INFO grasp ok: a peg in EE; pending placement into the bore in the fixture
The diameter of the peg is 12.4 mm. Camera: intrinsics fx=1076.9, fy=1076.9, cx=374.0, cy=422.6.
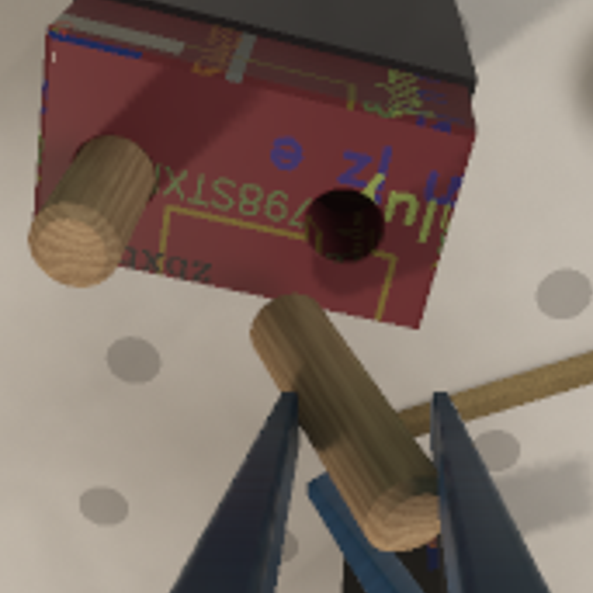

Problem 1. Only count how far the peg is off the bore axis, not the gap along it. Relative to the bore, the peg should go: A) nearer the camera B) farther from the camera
A
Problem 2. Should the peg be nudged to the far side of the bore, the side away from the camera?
No
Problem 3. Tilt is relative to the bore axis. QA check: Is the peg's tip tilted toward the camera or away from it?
The tip is tilted 2° toward the camera.
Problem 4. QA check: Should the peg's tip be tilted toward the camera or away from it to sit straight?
The tip should be tilted 2° away from the camera.
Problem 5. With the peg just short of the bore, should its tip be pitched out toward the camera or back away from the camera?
Back away from the camera
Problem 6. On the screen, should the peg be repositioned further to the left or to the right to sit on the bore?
It should be repositioned further to the right.
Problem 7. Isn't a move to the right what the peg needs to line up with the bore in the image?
Yes
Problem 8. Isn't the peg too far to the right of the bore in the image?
No
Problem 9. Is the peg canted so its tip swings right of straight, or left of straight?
Left
